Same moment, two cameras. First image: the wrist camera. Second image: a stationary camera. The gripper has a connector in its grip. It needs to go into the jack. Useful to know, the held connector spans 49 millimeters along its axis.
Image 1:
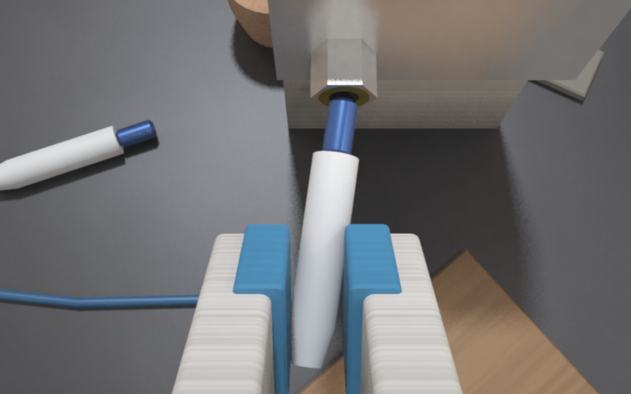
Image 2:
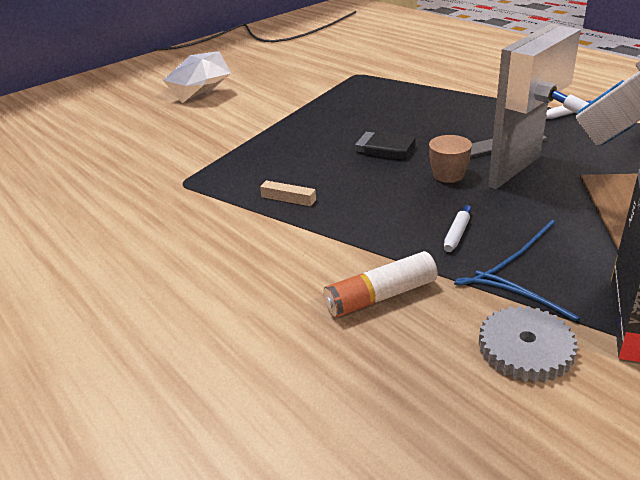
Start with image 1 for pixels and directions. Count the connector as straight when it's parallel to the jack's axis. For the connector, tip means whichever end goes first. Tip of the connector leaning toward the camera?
Yes
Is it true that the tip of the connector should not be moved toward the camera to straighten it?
Yes
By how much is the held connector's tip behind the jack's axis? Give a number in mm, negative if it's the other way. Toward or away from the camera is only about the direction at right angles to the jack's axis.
0.0
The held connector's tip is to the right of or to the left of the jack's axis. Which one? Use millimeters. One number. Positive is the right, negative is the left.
0.0
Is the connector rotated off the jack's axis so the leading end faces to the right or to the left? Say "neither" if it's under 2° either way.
right
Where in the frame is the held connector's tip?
(343, 100)
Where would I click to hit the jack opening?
(343, 97)
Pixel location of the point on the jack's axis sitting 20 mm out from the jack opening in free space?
(345, 198)
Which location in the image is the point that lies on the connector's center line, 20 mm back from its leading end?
(329, 204)
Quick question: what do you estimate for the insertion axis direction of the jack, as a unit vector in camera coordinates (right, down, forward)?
[0.00, -0.96, 0.29]
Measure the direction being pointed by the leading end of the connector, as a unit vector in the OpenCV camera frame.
[0.14, -0.98, 0.14]
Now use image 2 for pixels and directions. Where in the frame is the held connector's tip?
(553, 93)
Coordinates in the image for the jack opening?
(552, 93)
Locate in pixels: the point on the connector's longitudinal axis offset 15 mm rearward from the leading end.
(573, 103)
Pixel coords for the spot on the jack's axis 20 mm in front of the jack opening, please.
(582, 100)
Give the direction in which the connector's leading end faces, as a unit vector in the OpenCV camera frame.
[-0.61, -0.54, 0.58]
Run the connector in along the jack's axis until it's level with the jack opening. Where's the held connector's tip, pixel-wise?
(552, 93)
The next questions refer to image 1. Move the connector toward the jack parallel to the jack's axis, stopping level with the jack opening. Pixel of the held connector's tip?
(343, 97)
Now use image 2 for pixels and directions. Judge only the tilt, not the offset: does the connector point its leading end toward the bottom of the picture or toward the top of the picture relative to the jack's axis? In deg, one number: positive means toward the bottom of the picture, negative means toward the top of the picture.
-11
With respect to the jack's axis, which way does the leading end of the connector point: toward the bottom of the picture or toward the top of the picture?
up
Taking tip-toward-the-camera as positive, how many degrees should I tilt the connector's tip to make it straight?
4 degrees
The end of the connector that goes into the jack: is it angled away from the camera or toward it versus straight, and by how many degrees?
Away from the camera, 4°
